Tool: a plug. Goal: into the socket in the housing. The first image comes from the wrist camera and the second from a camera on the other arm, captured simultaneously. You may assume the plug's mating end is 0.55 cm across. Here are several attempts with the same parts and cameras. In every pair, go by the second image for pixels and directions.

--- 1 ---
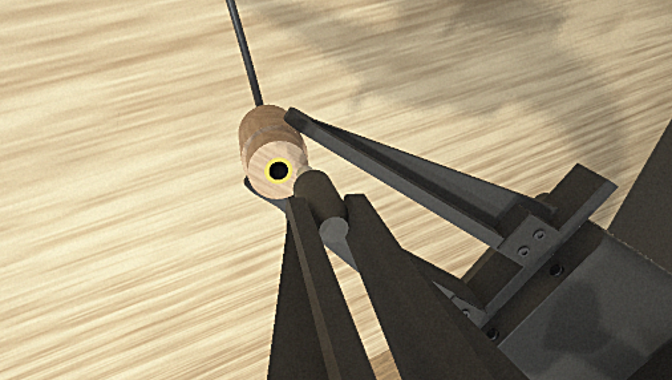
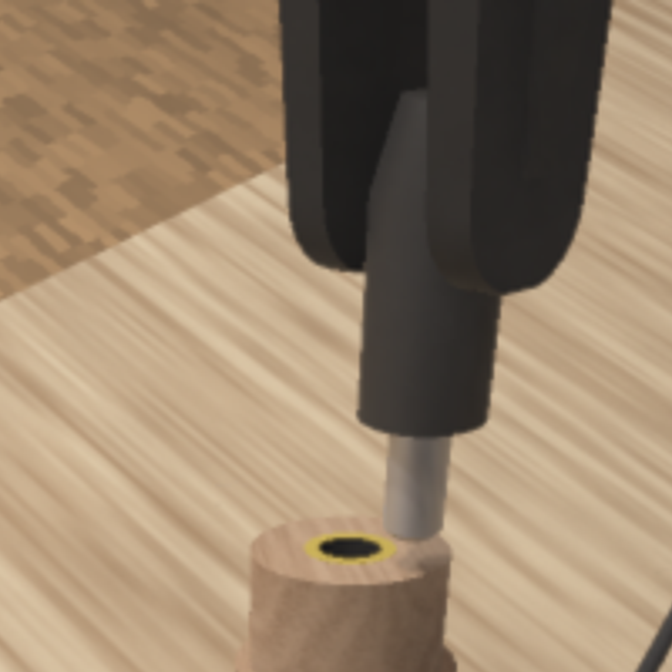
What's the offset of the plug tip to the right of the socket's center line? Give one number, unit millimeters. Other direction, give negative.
5.7
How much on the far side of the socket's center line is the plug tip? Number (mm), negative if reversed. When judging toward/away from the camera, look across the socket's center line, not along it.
-5.2

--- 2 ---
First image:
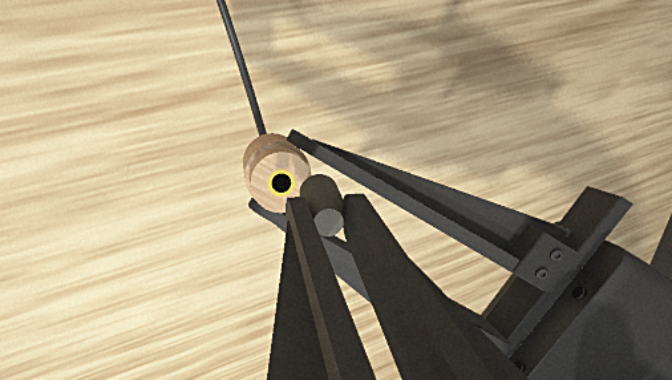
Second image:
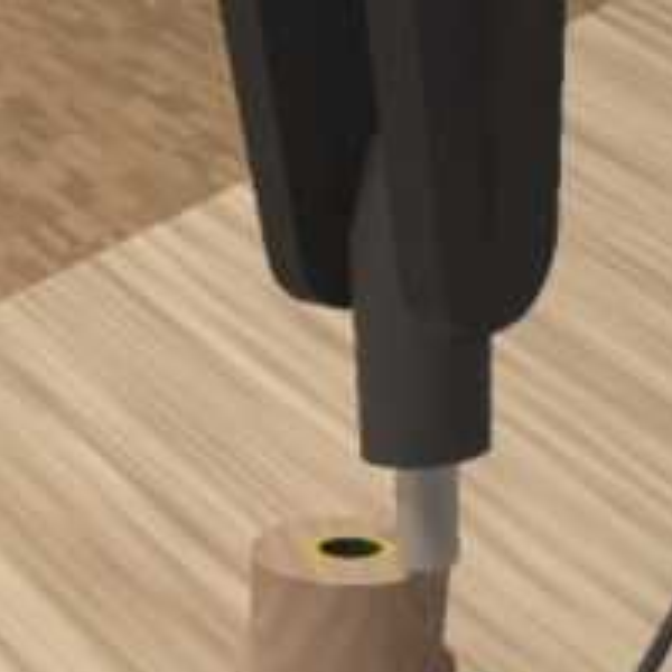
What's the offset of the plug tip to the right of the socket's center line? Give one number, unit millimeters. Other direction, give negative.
7.5
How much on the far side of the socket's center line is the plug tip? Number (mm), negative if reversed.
-7.4

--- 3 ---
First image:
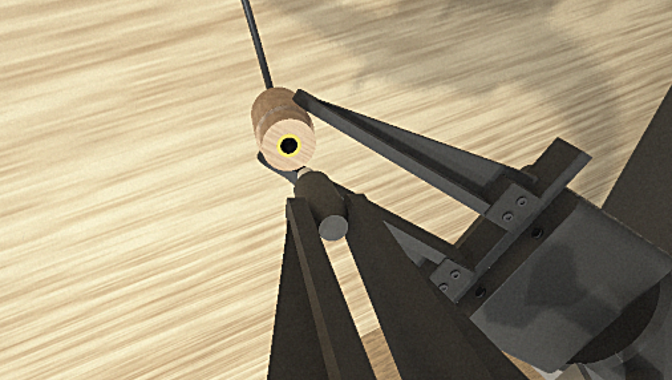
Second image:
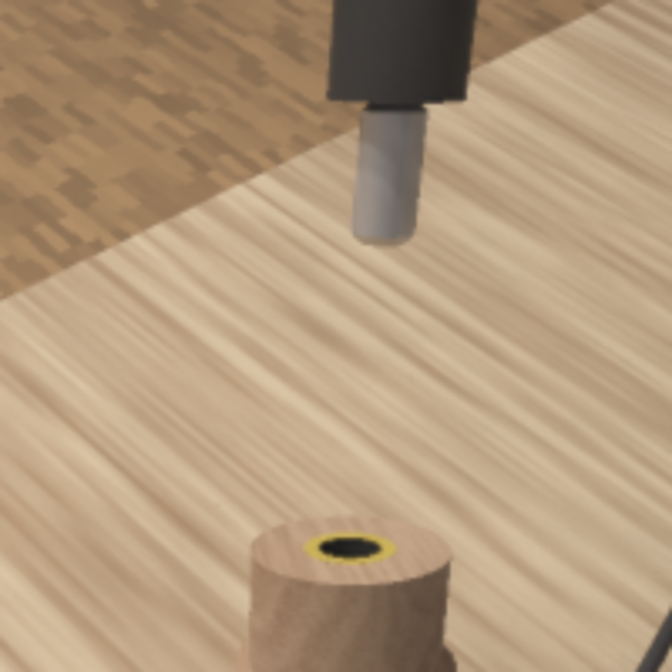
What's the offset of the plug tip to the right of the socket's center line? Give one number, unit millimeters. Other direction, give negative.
1.5
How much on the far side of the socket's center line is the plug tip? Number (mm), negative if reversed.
-0.9

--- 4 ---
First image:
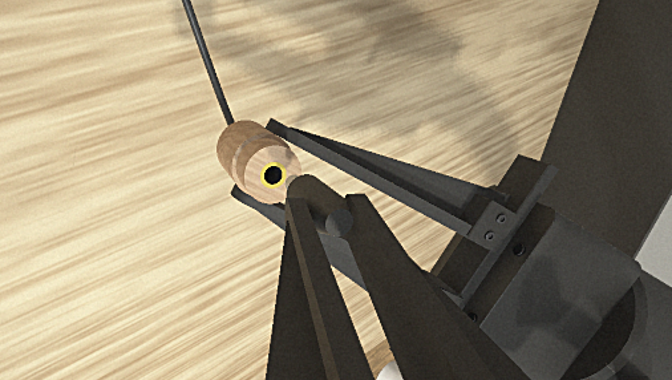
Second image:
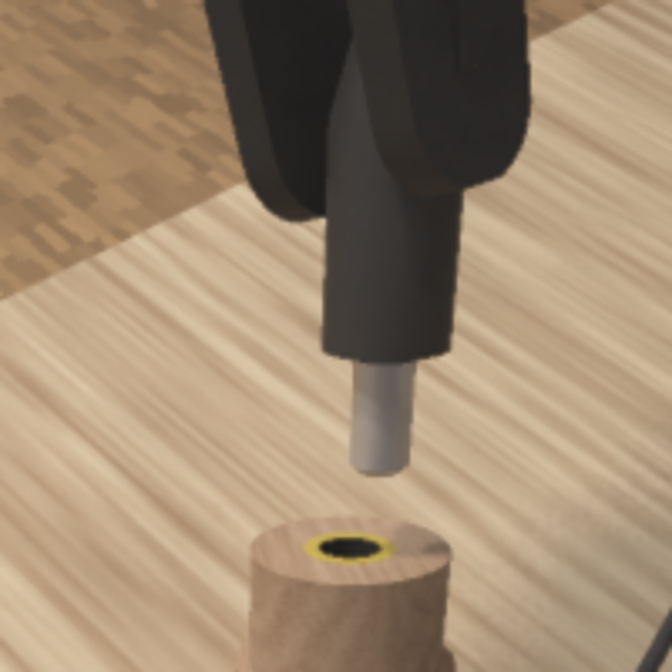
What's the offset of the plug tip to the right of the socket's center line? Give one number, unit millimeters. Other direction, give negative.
2.3
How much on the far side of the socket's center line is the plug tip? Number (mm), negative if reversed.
-3.0
